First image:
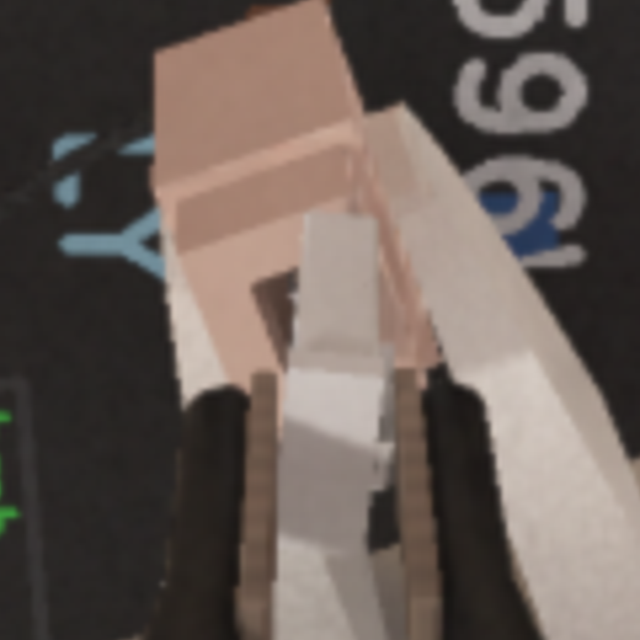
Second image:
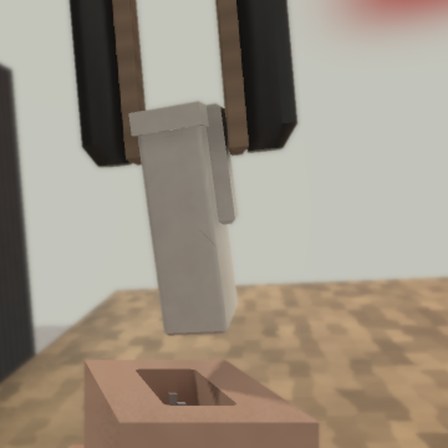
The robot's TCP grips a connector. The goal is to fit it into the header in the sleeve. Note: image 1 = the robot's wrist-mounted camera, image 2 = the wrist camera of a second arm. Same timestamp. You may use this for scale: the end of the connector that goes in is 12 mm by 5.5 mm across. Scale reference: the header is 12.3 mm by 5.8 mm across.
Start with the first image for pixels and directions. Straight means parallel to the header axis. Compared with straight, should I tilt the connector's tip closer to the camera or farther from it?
Farther from the camera.
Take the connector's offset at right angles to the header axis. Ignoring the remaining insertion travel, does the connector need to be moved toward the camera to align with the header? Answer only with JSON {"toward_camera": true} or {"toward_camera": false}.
{"toward_camera": false}
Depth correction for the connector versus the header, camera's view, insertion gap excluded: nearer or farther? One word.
farther
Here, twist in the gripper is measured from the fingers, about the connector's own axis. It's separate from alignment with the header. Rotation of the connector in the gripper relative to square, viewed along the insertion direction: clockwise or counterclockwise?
Clockwise
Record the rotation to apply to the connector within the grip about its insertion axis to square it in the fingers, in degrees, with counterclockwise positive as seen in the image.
+6°
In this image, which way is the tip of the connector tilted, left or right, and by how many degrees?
Right, 8 degrees
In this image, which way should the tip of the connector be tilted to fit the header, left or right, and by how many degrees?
Left, 8 degrees
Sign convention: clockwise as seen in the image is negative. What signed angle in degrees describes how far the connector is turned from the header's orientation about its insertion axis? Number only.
-24
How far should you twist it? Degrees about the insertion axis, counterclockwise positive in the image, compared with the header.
+24
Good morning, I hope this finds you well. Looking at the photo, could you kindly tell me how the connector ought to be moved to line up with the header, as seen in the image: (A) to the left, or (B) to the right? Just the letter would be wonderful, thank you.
A
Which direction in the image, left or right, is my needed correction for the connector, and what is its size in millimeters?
Left, 2.6 mm
